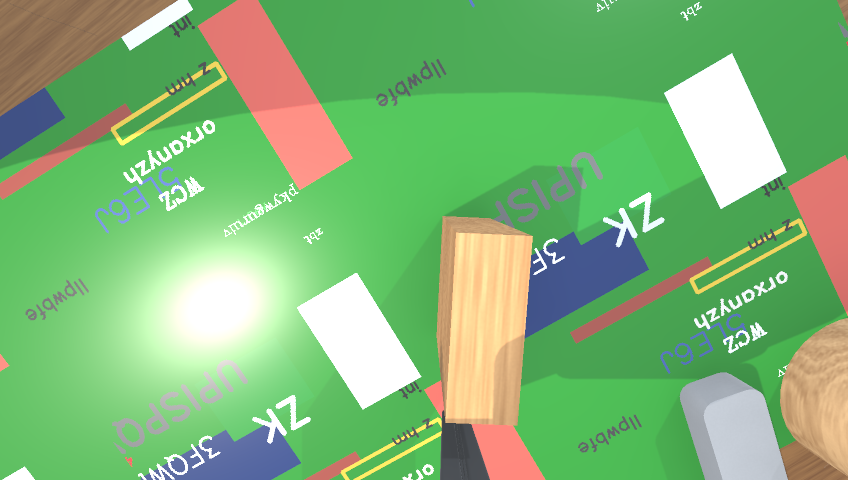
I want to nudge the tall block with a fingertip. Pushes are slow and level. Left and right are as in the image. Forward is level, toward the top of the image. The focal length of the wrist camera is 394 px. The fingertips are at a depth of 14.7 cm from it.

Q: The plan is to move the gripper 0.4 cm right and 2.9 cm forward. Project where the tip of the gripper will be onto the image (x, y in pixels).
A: (467, 351)

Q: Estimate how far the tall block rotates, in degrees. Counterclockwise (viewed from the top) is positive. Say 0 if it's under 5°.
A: 0

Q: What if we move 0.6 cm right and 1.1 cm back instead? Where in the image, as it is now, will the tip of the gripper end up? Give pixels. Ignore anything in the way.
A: (469, 452)

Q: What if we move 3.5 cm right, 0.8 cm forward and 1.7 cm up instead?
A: (564, 434)

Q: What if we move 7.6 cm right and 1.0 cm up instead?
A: (671, 441)

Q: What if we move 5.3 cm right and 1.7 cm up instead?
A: (618, 455)

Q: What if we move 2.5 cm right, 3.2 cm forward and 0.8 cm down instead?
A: (518, 335)
